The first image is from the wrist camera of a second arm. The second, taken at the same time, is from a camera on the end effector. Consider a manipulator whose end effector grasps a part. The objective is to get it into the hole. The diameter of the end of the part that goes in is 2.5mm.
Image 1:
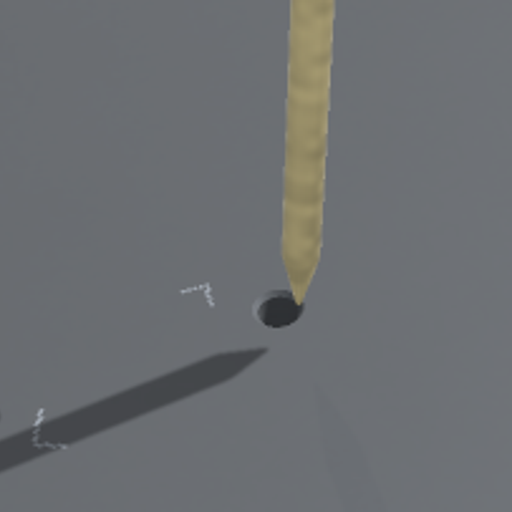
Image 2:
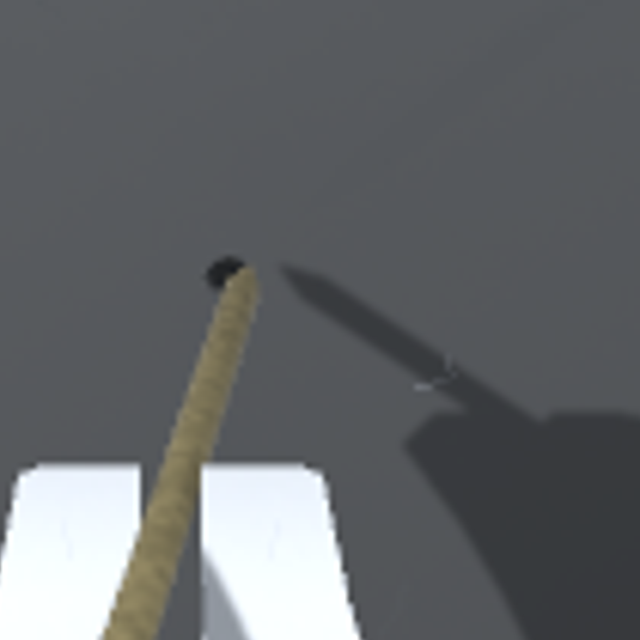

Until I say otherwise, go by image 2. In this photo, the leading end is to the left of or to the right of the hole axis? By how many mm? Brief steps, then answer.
Leading end at x=250, y=266, hole at x=229, y=277
Gap along the axis ≈ 2.7 mm
Pushed straight in, it lands at x=248, y=246
Its miss has a component of 21.2 px to the right
Scale that way ≈ 13.63 px/mm
Offset = 21.2 / 13.63 = 1.6 mm
Final answer: 1.6 mm right
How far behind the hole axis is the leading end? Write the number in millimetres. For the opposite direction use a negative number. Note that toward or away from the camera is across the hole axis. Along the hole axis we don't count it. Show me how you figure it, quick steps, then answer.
Image 2: leading end at x=250, y=266, hole at x=229, y=277
Image 1: leading end at x=298, y=303, hole at x=277, y=308
Let g be the gap along the axis, d the offset away from image 2's camera, and s the offset to the right in image 2
s ≈ 1.6 mm
In image 2 it looks -0.7 mm out along the axis: 0.54 g + 0.84 d - 0.01 s = -0.7
In image 1 it looks 1.4 mm across the axis (right is positive): -0.87 d - 0.5 s = 1.4
Solving: g = 2.7 mm, d = -2.5 mm
Final answer: -2.5
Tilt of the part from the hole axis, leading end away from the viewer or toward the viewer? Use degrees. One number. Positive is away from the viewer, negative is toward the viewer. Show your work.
Leading end at x=250, y=266
30 mm back along its center line: x=168, y=515
If it were straight, that would be at x=274, y=557
The difference has a component of 40.4 px toward the viewer
At about 14.16 px/mm, that's 40.4 / 14.16 = 2.9 mm
Its tail end leans asin(2.9 / 30) = 6° that way, so its leading end points away from the viewer
Final answer: +6
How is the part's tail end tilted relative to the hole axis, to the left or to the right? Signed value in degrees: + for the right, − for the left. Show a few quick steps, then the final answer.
Leading end at x=250, y=266
30 mm back along its center line: x=168, y=515
If it were straight, that would be at x=274, y=557
The difference has a component of 102.1 px to the left
At about 18.27 px/mm, that's 102.1 / 18.27 = 5.6 mm
Its tail end leans asin(5.6 / 30) = 11° that way, so its leading end points to the right
Final answer: -11
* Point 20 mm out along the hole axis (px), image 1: x=233, y=58
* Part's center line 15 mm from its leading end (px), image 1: x=308, y=96
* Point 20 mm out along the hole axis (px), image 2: x=240, y=449
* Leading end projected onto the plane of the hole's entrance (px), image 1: x=303, y=332
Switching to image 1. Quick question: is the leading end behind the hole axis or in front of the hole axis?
In front
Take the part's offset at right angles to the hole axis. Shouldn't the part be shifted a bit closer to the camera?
No
